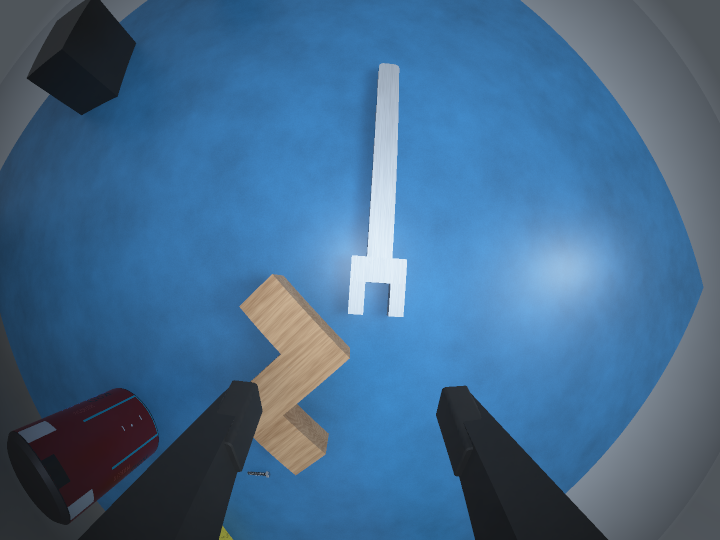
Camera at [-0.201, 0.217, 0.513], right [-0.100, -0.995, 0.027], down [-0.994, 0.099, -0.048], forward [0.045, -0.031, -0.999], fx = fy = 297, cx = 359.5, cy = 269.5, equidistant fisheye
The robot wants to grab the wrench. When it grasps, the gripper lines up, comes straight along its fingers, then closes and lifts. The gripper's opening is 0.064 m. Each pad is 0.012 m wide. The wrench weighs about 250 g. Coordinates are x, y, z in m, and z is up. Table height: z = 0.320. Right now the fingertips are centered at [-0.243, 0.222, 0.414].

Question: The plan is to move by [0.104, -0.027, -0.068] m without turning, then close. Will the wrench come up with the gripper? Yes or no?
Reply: No

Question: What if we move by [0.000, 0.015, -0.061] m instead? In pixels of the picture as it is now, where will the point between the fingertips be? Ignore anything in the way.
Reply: [322, 363]

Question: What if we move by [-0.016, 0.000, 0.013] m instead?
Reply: [354, 459]

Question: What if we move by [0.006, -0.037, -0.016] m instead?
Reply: [439, 363]

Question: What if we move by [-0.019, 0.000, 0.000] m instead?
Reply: [355, 448]
